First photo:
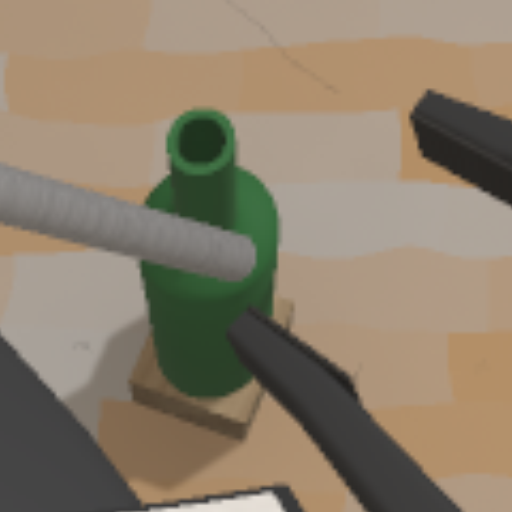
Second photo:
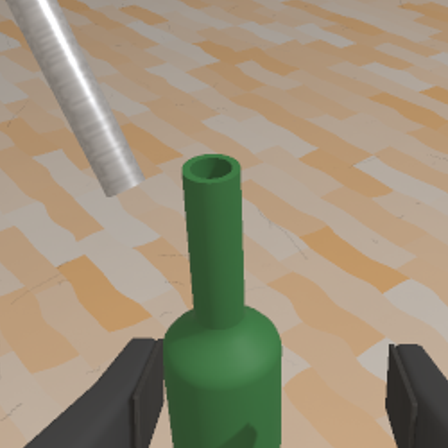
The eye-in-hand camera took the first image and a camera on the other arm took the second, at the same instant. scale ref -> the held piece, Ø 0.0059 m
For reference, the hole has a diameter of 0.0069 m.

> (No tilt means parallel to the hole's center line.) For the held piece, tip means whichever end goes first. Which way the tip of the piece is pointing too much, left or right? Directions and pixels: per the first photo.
It points too much to the right.
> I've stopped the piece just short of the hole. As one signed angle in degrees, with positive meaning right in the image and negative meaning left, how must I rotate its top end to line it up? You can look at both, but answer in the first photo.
29.5°
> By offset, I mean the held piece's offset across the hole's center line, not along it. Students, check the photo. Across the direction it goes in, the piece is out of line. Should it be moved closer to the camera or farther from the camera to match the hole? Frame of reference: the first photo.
Farther
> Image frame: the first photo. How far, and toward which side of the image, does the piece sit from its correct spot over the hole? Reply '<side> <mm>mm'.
right 4mm
